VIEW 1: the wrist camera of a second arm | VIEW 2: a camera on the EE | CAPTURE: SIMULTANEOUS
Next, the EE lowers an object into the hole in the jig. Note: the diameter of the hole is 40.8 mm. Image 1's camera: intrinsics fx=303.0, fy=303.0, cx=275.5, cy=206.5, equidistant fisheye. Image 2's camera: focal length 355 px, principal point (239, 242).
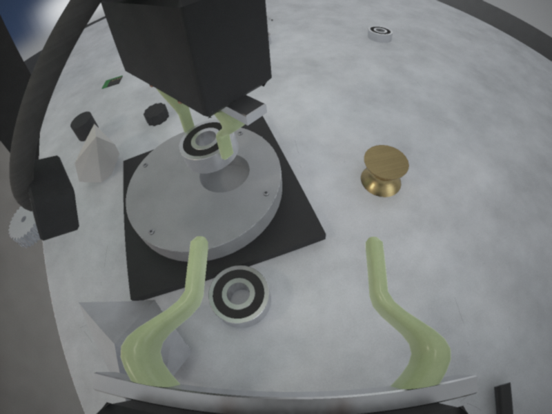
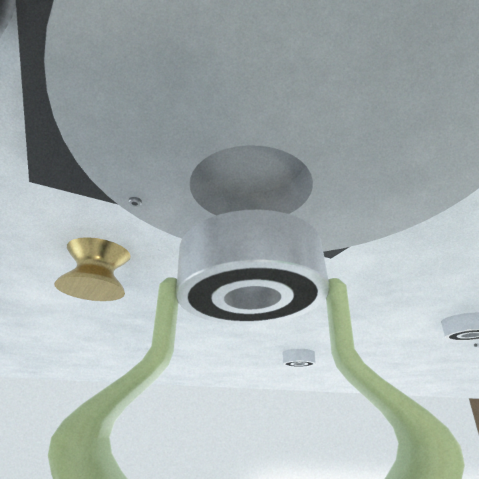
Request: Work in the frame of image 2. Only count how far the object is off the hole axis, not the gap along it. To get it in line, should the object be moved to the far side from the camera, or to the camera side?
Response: To the far side from the camera, 5.0 mm.
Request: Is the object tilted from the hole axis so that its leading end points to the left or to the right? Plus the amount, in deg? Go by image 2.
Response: Left, 2.8 degrees
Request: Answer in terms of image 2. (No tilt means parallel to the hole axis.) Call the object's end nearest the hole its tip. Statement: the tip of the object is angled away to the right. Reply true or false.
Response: false
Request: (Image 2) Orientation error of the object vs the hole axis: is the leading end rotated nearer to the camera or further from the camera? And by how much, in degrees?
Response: Further, 3.5 degrees
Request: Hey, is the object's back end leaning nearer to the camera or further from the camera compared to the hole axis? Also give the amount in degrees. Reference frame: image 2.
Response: Nearer, 3.5 degrees
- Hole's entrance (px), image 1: (224, 172)
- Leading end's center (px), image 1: (211, 152)
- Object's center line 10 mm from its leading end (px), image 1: (207, 142)
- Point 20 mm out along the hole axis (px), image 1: (218, 154)
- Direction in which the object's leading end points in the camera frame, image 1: [0.15, 0.56, 0.82]
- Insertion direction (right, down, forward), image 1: [0.08, 0.57, 0.82]
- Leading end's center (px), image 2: (250, 252)
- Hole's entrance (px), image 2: (250, 189)
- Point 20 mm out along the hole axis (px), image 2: (250, 241)
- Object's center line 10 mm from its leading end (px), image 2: (251, 284)
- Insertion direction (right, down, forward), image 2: [0.02, -0.87, 0.49]
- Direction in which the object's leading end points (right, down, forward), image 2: [-0.03, -0.84, 0.54]
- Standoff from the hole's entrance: 26.4 mm
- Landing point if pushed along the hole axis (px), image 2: (250, 179)
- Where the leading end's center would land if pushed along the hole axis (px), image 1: (219, 176)
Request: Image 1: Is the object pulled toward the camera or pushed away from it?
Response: pulled
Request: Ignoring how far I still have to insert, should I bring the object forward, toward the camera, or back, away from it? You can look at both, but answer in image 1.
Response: I should bring it back.
